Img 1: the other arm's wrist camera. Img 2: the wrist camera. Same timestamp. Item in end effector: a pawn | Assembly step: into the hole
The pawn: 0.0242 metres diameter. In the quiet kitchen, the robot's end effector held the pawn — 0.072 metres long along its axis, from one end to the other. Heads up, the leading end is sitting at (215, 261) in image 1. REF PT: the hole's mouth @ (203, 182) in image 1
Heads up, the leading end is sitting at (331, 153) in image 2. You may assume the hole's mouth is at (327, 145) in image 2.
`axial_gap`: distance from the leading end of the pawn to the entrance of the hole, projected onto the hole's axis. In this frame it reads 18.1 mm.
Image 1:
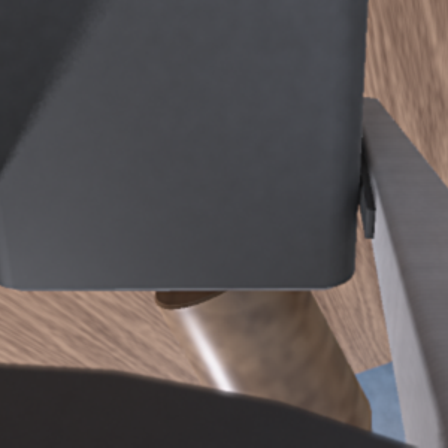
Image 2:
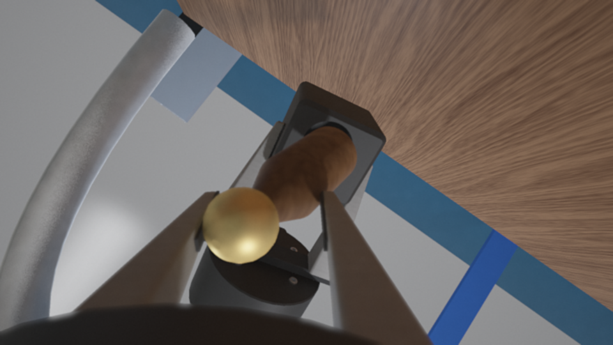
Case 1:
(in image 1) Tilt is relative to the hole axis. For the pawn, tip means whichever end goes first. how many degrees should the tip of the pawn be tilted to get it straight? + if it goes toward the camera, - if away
+15.1°
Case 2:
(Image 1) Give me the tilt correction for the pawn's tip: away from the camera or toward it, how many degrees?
Toward the camera, 15.1°
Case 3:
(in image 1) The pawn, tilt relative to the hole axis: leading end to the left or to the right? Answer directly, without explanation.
left
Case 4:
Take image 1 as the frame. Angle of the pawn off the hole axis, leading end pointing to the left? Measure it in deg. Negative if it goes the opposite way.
+25.0
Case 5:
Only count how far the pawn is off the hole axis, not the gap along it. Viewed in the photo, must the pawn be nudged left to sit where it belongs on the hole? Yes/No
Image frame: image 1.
Yes
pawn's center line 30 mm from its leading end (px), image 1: (293, 404)
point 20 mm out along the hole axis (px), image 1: (207, 283)
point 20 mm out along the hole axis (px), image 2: (330, 162)
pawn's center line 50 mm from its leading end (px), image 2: (264, 206)
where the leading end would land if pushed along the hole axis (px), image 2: (328, 138)
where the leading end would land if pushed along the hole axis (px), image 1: (212, 170)
